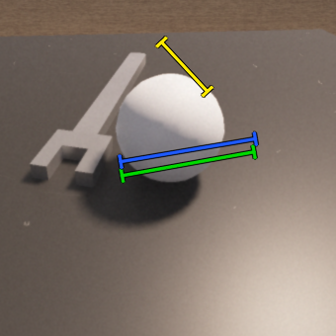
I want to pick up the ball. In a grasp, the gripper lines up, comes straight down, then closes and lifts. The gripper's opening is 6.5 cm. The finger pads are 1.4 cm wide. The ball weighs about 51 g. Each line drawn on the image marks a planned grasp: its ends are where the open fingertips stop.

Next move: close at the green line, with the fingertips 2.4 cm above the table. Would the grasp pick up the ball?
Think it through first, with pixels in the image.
Open fingertips: [122, 175] and [254, 151]
Way in: clear.
The fingers overlap it by 2.1 cm from their tips.
They meet a corner or a slope.
That's too steep for friction to hold.
Answer: No
